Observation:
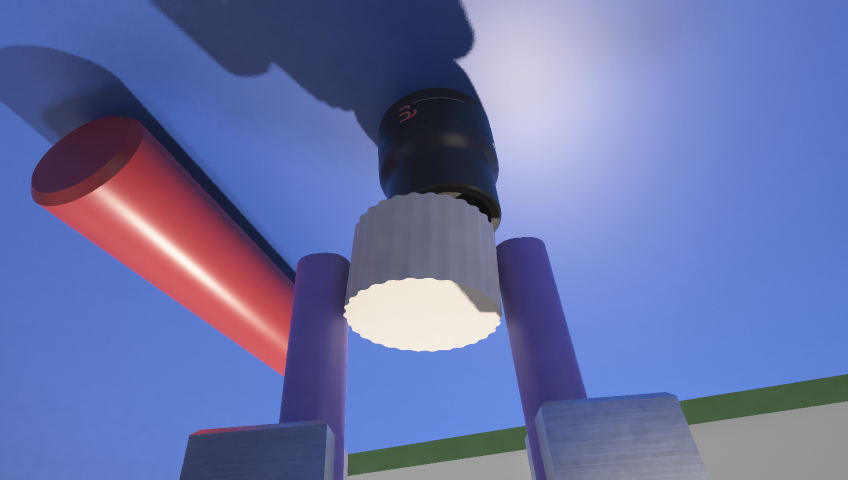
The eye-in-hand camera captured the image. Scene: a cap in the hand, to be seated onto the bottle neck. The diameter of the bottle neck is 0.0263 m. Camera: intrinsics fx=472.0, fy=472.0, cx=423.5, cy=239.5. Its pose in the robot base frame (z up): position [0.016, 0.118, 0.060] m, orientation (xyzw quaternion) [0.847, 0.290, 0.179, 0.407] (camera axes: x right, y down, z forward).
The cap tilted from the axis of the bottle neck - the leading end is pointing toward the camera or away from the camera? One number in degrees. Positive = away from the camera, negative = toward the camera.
0
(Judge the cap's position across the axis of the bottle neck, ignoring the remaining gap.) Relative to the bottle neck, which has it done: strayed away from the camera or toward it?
toward
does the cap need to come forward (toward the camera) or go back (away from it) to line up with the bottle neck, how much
back, 2 mm
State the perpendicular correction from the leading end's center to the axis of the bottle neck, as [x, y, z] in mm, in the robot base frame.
[4.6, 2.4, 0.0]
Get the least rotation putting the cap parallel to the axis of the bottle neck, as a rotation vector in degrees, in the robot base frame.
[-4, 3, 0]
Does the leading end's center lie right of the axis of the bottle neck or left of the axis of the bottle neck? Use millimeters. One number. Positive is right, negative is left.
-5
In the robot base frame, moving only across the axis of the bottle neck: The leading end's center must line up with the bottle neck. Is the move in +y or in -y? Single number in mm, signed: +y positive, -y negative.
+2
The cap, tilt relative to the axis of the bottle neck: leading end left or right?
right
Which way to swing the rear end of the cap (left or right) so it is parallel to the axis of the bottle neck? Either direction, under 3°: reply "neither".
right
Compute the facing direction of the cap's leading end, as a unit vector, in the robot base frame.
[0.06, 0.06, -1.00]
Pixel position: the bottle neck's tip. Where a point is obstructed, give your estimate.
(444, 224)
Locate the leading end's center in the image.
(424, 239)
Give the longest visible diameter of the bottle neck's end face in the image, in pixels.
109
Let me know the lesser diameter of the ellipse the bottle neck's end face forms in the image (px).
69
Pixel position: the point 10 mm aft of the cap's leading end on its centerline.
(423, 277)
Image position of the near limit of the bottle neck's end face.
(442, 186)
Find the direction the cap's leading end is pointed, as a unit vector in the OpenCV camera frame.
[0.02, -0.80, 0.60]
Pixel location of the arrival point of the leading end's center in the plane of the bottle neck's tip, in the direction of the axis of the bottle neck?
(423, 222)
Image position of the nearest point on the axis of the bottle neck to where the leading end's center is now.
(446, 241)
